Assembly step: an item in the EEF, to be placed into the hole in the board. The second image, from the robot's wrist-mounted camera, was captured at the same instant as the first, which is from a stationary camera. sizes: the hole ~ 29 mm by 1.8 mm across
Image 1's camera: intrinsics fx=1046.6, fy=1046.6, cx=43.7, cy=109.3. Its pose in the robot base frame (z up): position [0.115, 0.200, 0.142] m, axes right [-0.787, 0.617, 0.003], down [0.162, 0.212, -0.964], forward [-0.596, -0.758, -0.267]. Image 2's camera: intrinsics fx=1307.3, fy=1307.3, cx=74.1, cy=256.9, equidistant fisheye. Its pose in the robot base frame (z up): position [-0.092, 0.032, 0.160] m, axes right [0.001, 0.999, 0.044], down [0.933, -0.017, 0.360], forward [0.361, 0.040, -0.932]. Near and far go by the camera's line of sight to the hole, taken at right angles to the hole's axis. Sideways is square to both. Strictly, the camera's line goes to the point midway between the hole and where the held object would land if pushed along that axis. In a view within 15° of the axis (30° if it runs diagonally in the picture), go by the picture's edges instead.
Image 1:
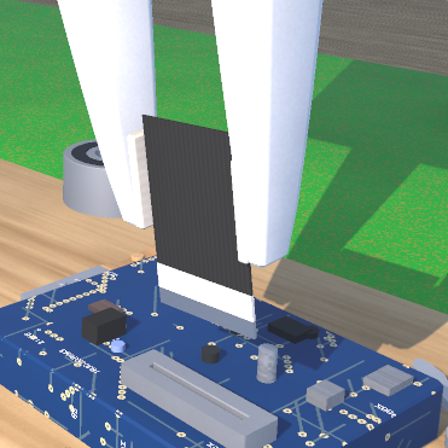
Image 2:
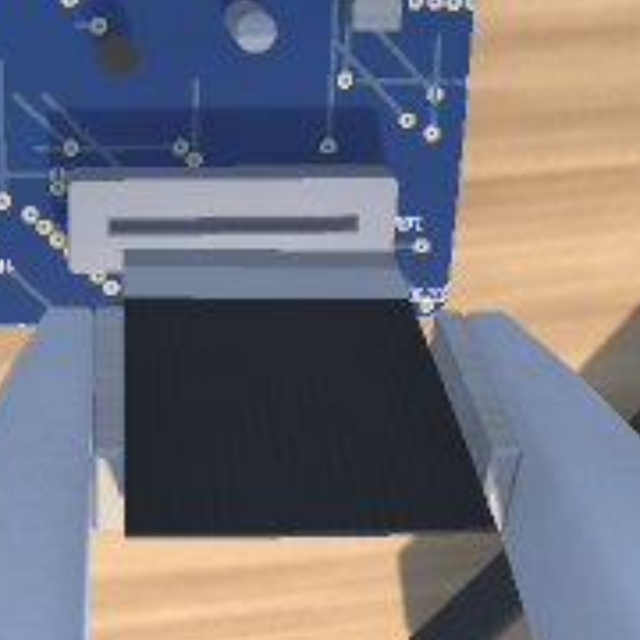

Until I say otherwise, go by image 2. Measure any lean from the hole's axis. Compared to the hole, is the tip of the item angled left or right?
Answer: Right.

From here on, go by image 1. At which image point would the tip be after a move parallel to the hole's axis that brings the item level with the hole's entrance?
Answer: x=203, y=384

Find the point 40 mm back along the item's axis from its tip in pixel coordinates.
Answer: x=191, y=148

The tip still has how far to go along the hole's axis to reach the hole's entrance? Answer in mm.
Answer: 16.3 mm

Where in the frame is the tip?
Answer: x=206, y=319

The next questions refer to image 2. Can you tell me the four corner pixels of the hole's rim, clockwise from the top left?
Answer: x=110, y=219, x=357, y=216, x=356, y=230, x=110, y=234

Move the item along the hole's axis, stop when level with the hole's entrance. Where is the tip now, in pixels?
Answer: x=233, y=202

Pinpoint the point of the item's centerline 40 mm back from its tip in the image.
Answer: x=306, y=489

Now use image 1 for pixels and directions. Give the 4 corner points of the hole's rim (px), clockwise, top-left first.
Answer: x=148, y=365, x=153, y=362, x=247, y=416, x=242, y=419

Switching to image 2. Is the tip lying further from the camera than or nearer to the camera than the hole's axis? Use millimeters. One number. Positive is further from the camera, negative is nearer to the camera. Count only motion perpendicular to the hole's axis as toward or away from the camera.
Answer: -2.7

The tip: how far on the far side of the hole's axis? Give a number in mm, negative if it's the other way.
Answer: -2.7

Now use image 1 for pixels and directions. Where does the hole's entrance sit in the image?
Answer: x=195, y=389

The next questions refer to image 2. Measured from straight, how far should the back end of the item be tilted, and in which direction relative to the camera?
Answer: 3.6°, toward the camera

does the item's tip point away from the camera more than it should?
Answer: no

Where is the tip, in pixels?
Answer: x=258, y=253

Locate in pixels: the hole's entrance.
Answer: x=235, y=225

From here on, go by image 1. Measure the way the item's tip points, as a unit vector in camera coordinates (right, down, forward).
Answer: [0.12, 0.95, 0.27]

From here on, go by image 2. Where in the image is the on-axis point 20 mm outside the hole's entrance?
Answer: x=266, y=292

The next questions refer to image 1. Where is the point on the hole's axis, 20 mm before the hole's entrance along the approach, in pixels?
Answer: x=199, y=307

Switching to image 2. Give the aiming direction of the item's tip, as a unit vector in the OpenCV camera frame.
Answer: [0.03, -0.46, 0.89]
